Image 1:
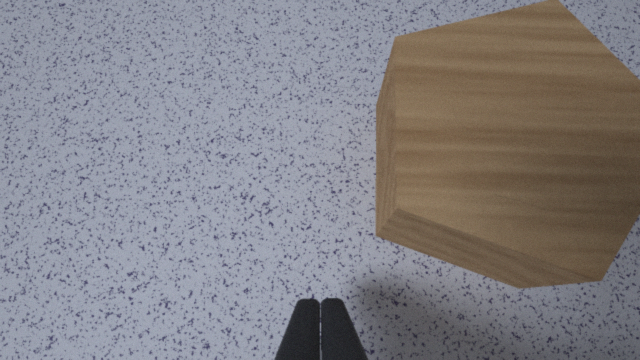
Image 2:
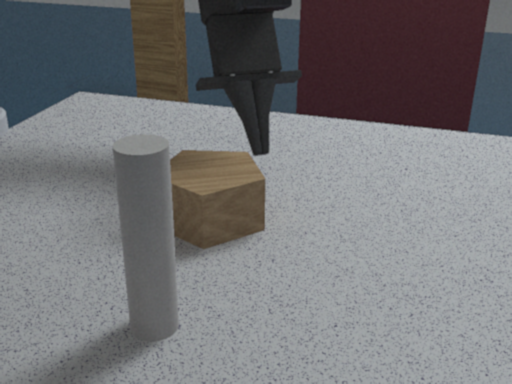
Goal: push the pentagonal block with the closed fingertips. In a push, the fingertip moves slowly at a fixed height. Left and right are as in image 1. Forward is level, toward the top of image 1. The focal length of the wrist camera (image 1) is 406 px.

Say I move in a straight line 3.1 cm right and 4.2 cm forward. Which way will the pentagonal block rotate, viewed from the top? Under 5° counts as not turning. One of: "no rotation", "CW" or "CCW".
CW

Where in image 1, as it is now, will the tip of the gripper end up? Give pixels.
(420, 168)

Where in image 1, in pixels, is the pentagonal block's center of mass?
(494, 150)

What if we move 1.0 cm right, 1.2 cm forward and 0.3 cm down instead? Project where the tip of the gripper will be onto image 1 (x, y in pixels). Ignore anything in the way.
(353, 269)

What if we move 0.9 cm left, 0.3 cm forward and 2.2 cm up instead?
(282, 297)
